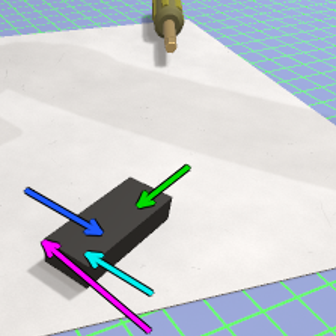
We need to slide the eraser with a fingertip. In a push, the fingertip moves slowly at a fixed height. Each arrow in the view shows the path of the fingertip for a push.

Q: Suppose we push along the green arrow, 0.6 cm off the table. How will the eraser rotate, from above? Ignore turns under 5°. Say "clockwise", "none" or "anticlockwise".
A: none
